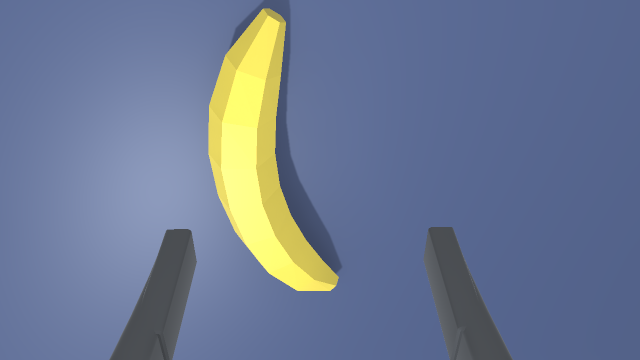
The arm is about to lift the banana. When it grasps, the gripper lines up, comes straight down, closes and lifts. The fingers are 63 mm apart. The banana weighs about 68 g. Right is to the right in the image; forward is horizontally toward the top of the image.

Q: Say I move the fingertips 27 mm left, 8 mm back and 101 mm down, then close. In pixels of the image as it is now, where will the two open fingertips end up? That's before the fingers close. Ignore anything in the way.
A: [176, 106] and [319, 106]

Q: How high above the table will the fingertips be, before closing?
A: 7 mm

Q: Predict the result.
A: It's held firmly, and lifts cleanly.

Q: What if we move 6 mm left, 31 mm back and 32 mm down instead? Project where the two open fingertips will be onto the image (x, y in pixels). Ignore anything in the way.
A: [205, 251] and [382, 249]

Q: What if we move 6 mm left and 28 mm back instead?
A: [185, 315] and [393, 312]

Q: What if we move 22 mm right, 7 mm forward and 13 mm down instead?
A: [276, 197] and [496, 195]

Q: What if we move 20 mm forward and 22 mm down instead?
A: [198, 140] and [418, 139]

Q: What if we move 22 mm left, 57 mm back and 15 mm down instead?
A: [161, 338] and [337, 336]

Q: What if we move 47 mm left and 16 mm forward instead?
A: [0, 200] and [249, 198]

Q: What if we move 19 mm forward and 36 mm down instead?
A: [206, 120] and [411, 119]
